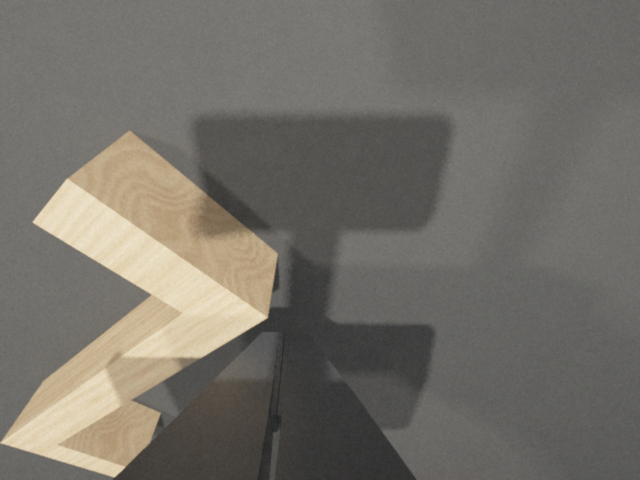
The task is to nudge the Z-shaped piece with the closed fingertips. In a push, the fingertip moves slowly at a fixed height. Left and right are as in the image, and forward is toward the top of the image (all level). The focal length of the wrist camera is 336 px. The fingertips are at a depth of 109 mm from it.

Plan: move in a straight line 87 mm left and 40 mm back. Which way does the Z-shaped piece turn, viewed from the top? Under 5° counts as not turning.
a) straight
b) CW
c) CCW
a

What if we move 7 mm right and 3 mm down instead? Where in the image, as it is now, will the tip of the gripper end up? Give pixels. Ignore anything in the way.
(307, 332)

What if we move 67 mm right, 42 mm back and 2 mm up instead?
(459, 409)

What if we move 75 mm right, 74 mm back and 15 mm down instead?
(449, 406)
